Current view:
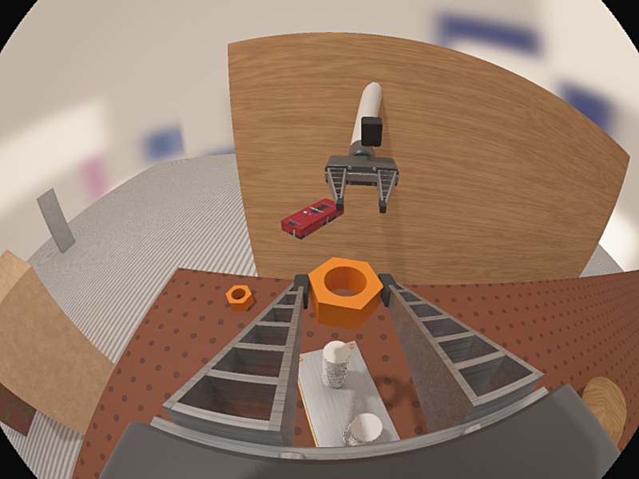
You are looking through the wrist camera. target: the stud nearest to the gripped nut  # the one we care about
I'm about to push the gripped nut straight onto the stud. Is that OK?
Yes. It's lined up and straight, so push it straight on.
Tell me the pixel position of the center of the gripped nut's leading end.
[342, 303]
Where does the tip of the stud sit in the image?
[336, 351]
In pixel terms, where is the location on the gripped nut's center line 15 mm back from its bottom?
[345, 283]
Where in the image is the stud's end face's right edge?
[349, 353]
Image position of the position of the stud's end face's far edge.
[338, 341]
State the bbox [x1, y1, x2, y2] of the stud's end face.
[324, 341, 349, 362]
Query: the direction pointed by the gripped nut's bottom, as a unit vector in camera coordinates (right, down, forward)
[0.00, 0.82, 0.57]
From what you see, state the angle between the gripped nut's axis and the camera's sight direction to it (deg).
40 degrees
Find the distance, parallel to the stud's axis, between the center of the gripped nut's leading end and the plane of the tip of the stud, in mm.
56 mm
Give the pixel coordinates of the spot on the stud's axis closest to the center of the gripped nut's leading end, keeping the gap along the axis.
[342, 303]
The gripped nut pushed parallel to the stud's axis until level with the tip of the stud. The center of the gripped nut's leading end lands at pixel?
[336, 351]
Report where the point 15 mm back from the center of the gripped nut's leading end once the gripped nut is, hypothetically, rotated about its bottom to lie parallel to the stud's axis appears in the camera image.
[345, 283]
